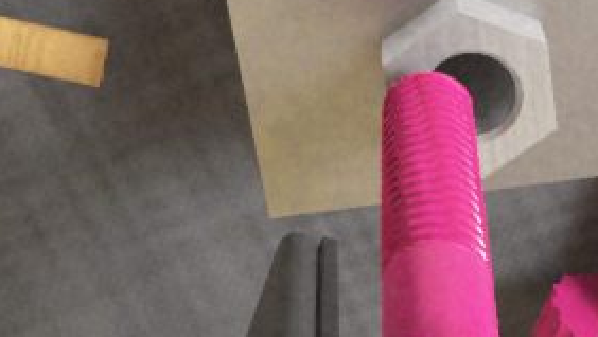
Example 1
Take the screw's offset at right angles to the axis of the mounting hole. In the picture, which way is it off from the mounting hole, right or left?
left
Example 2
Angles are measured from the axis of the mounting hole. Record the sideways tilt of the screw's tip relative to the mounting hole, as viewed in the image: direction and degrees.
Right, 2°
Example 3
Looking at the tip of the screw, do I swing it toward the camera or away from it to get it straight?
Away
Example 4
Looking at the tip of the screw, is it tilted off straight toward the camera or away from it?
Toward
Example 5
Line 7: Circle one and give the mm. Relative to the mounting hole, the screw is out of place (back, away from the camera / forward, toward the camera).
Forward, toward the camera, 1.2 mm
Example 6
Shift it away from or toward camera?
Away
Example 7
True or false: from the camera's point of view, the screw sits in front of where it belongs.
True
